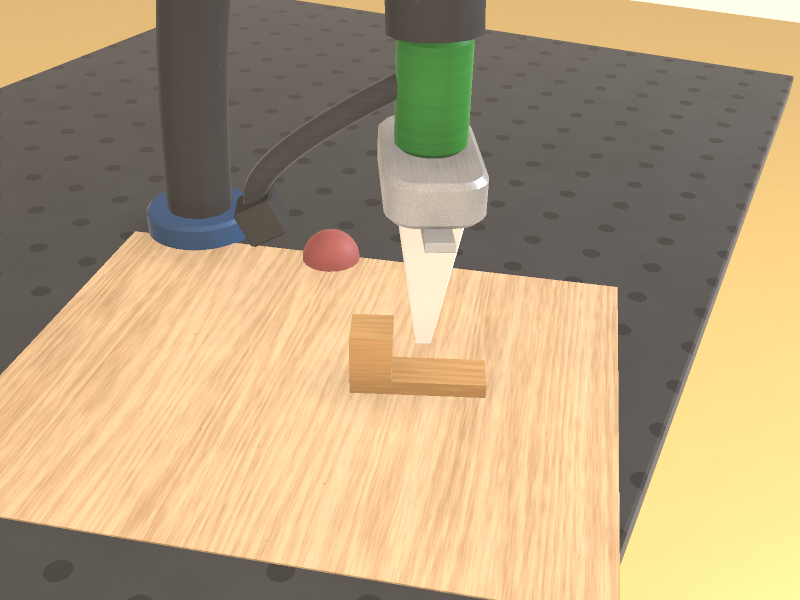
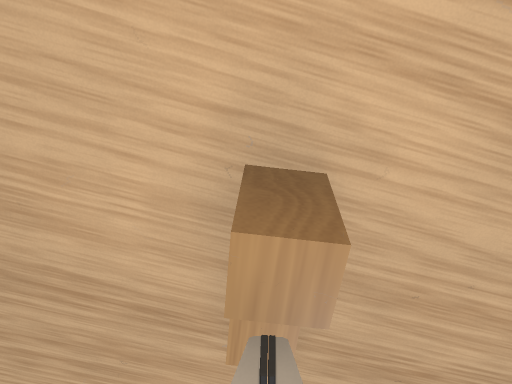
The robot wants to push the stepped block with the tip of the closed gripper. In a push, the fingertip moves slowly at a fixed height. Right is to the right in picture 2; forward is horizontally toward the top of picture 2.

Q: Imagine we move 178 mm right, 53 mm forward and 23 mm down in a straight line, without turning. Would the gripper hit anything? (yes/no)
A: yes
